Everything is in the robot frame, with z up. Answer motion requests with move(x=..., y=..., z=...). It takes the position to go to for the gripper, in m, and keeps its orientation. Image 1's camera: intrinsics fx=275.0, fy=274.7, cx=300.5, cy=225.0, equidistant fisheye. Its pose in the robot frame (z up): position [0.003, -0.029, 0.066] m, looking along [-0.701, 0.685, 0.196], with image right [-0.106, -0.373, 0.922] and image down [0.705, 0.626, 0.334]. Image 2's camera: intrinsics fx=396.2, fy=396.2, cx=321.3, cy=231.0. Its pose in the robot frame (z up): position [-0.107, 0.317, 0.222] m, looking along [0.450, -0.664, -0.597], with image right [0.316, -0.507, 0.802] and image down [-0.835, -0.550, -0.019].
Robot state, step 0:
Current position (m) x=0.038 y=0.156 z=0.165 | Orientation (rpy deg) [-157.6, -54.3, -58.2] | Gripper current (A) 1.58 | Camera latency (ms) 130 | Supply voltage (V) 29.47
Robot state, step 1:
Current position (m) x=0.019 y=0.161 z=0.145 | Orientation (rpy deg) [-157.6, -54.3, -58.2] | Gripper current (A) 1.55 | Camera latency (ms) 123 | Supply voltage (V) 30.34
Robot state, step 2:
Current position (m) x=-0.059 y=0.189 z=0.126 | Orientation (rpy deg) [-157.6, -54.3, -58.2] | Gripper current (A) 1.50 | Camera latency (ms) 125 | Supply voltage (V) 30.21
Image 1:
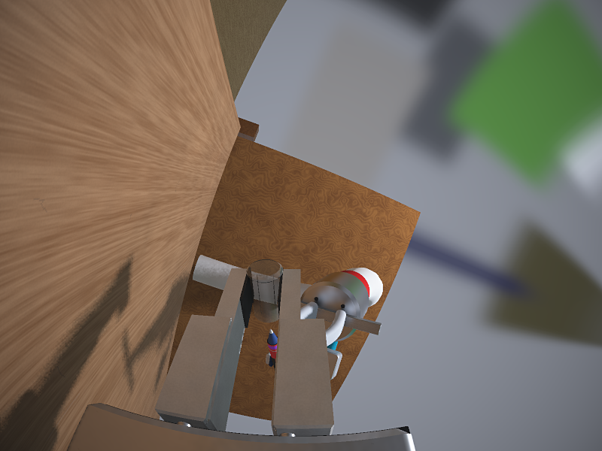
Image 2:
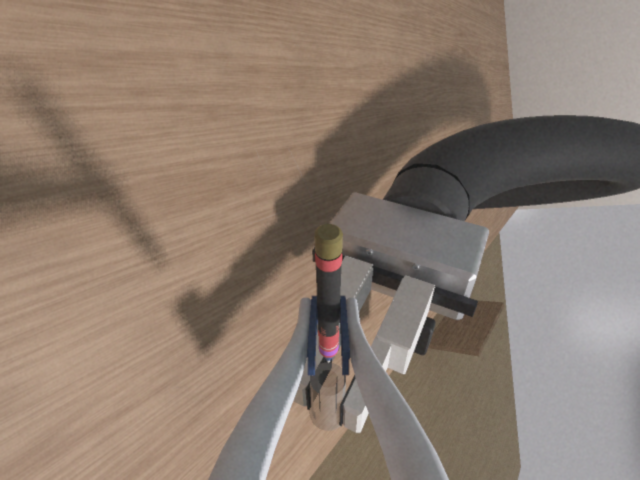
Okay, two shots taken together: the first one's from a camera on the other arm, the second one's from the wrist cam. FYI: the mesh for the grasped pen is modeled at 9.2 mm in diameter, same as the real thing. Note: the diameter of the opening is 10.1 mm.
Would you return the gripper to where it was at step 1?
move(x=0.019, y=0.161, z=0.145)

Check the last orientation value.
[-157.6, -54.3, -58.2]

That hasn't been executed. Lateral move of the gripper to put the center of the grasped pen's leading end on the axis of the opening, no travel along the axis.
move(x=-0.059, y=0.189, z=0.126)

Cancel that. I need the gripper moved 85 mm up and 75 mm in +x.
move(x=0.016, y=0.189, z=0.211)
